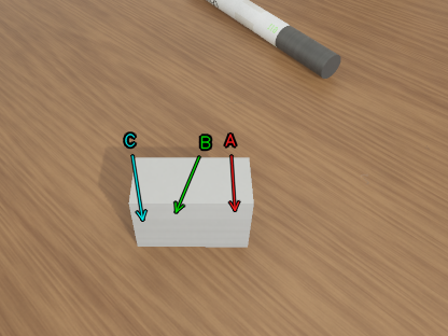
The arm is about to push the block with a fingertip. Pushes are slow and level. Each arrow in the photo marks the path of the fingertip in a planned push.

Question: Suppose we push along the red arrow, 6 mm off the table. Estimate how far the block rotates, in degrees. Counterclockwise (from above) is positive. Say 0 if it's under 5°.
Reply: -27
